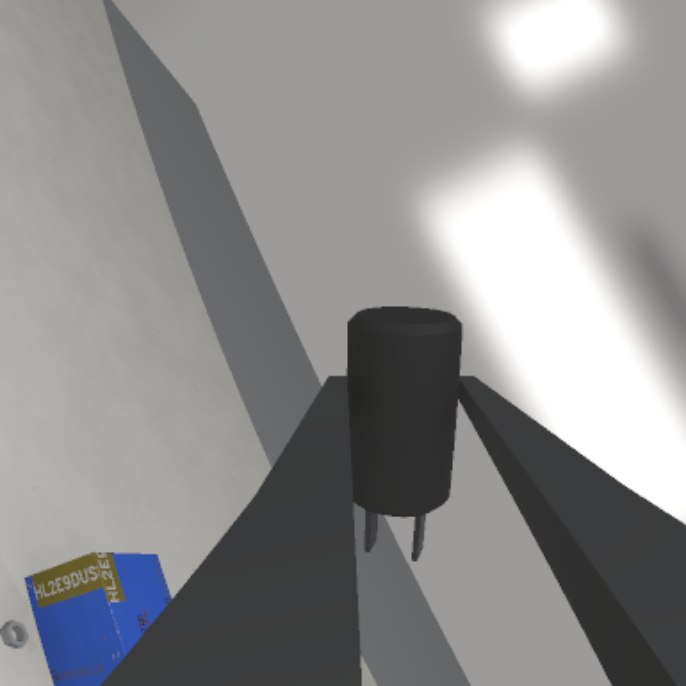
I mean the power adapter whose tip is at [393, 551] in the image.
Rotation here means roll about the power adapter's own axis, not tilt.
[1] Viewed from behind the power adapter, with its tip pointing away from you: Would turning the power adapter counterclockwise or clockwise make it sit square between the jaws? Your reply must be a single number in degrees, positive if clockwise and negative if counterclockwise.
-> -21
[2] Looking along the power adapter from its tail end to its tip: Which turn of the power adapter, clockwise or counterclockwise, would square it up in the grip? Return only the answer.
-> counterclockwise
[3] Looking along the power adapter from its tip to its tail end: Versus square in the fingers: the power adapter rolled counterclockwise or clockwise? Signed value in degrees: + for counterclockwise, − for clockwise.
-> 21
